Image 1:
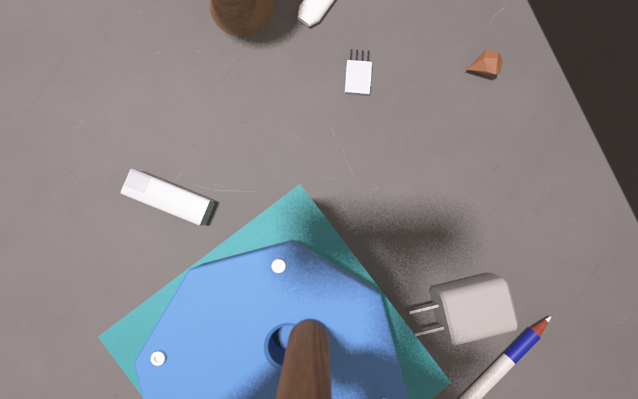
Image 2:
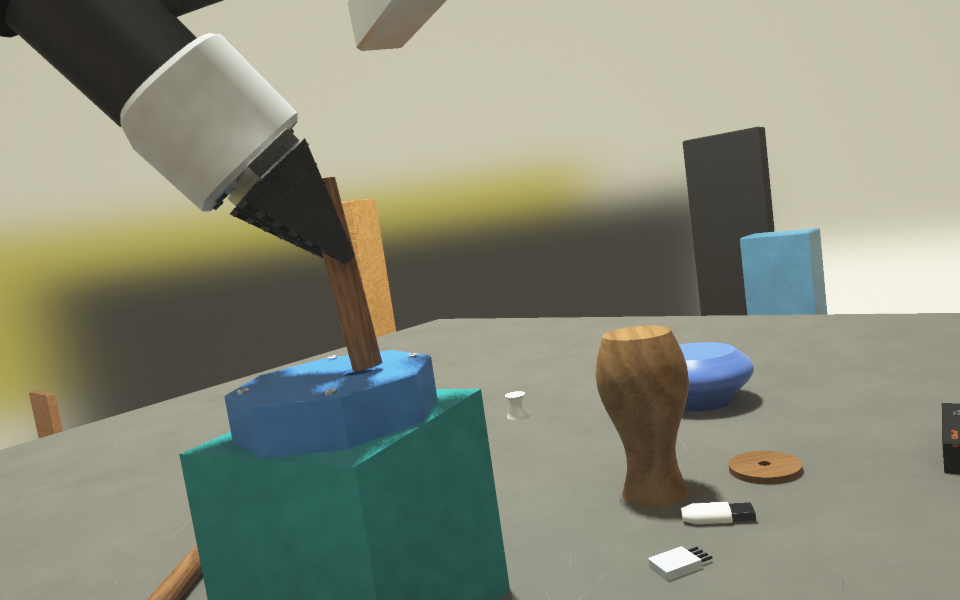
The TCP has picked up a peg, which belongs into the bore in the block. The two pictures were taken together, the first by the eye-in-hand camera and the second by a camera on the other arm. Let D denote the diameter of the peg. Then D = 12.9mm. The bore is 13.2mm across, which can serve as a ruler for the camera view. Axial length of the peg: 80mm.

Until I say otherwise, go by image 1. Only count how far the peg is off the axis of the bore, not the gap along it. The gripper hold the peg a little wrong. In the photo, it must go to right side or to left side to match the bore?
Left side
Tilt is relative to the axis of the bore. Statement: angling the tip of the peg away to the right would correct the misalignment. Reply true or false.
false
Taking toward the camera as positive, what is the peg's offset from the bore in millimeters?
3.2 mm
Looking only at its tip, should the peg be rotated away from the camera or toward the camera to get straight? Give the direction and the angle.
Away from the camera, 5°
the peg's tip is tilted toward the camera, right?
yes
